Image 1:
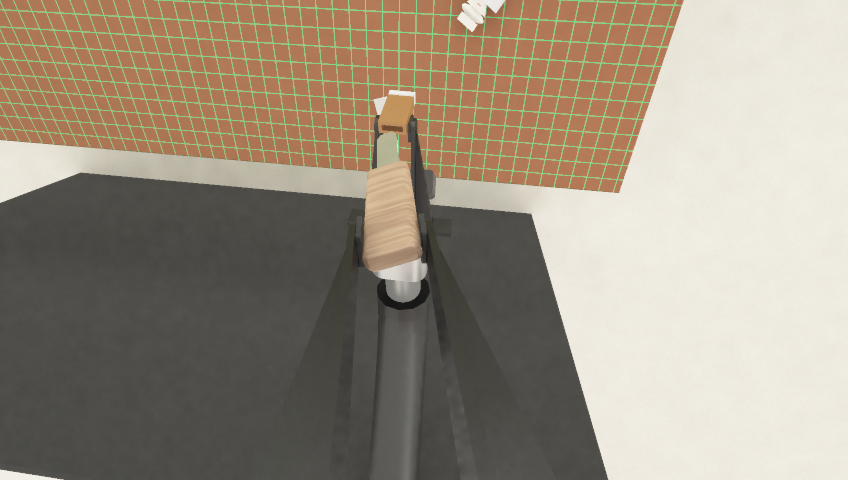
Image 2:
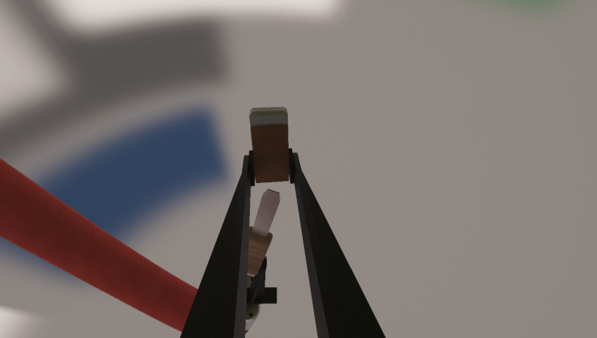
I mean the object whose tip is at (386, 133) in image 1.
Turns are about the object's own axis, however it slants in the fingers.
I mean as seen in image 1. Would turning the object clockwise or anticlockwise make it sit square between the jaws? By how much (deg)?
clockwise, 17.1 degrees
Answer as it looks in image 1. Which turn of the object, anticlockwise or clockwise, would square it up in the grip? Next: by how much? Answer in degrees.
clockwise, 17.1 degrees
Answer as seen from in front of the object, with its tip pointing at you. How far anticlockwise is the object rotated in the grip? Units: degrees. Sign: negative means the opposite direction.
-17.1
